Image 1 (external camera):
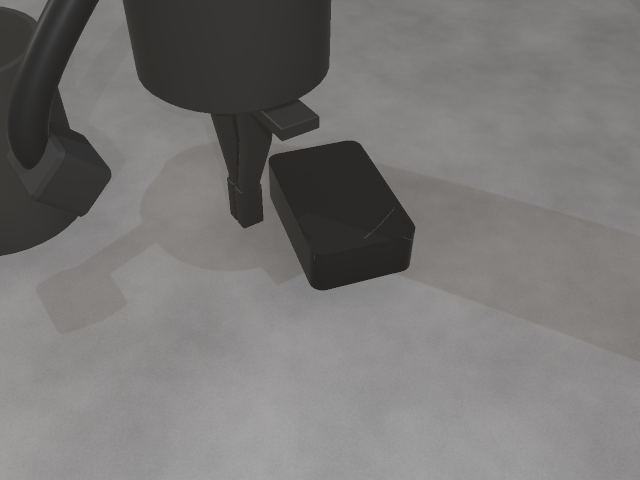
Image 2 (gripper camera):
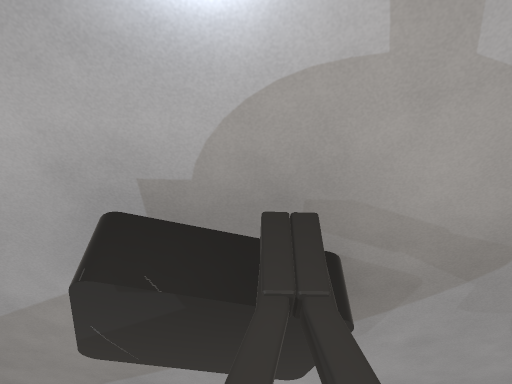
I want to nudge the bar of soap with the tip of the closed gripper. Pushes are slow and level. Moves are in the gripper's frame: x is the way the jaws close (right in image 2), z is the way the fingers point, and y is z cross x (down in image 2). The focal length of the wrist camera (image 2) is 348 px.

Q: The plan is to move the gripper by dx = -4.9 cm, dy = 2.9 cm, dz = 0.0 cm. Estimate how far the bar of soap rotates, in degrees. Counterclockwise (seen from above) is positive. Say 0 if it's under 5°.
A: 30

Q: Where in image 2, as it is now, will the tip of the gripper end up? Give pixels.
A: [131, 280]

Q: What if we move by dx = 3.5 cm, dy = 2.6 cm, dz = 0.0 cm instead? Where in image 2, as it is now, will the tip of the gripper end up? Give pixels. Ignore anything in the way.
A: [387, 280]

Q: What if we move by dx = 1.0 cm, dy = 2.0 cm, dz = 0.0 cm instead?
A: [313, 269]
